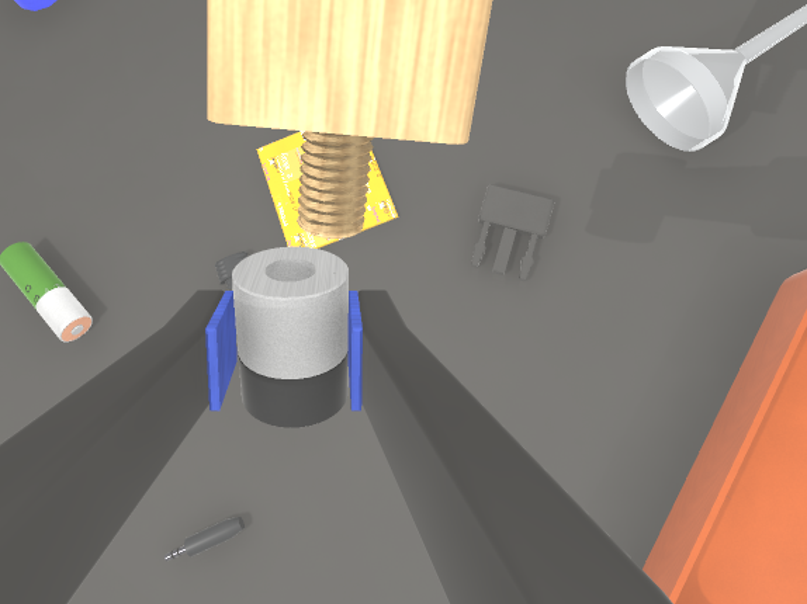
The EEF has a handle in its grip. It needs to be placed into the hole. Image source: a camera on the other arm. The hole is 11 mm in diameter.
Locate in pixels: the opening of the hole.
(290, 269)
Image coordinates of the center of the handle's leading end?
(330, 224)
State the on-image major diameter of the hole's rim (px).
52
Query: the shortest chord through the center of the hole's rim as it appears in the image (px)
23
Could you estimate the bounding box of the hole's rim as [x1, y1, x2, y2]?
[264, 258, 316, 281]
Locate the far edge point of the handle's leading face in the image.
(328, 211)
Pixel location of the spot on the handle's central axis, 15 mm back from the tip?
(338, 124)
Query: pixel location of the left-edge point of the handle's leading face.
(297, 223)
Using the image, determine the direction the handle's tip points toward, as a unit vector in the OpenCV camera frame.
[-0.08, 0.90, 0.43]
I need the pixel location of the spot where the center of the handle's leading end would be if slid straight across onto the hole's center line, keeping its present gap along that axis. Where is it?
(286, 163)
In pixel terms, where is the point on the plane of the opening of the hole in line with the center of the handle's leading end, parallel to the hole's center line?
(331, 359)
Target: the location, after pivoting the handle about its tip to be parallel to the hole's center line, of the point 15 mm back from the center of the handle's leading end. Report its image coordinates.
(329, 123)
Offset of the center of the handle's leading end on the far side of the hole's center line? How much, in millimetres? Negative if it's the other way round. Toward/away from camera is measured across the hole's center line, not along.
-33
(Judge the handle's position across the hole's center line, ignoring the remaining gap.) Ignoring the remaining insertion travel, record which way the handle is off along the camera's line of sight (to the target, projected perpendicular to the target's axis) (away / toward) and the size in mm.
Toward, 33 mm
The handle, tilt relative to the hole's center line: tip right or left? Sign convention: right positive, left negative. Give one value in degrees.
-5
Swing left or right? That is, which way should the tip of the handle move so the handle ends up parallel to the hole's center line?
right
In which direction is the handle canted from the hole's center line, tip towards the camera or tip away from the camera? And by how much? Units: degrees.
3° away
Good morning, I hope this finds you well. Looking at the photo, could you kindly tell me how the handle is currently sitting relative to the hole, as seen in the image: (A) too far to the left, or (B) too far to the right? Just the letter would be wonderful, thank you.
B
